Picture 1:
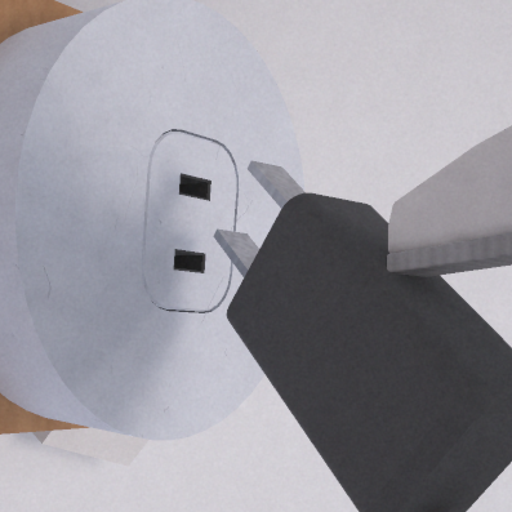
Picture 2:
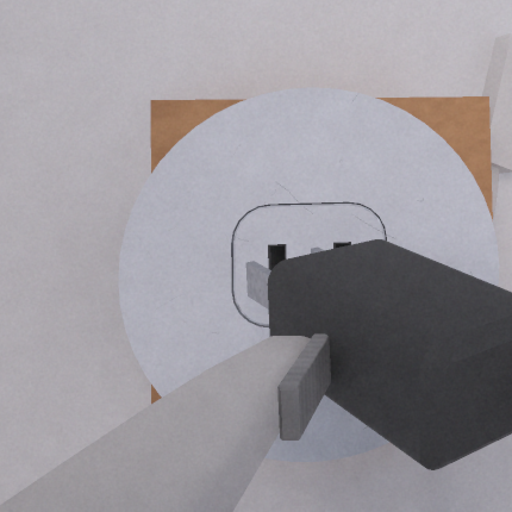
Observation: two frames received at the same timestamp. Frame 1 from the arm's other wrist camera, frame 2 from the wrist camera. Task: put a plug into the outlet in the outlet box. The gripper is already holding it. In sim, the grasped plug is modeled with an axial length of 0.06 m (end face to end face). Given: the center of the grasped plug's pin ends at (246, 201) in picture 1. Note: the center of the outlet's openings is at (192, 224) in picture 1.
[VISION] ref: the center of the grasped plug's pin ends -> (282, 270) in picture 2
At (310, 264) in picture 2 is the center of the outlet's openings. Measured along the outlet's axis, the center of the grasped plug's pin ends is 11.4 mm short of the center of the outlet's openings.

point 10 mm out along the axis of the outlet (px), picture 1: (238, 223)
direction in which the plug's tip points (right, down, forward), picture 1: [-0.35, -0.68, 0.64]
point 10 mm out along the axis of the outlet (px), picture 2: (303, 267)
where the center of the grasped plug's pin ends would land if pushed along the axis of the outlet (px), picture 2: (292, 266)
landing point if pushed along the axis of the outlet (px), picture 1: (193, 203)

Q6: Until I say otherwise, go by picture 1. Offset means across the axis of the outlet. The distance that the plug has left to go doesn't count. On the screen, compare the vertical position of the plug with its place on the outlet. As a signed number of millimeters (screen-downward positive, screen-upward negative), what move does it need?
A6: +3.5 mm

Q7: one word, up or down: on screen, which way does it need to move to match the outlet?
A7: down

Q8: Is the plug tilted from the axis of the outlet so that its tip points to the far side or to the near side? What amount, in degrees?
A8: 22° to the far side

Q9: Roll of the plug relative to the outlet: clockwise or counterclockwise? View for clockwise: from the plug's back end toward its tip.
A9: counterclockwise

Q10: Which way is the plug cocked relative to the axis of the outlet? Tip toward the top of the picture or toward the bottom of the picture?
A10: up

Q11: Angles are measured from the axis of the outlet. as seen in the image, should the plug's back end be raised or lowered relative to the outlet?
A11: it should be raised.
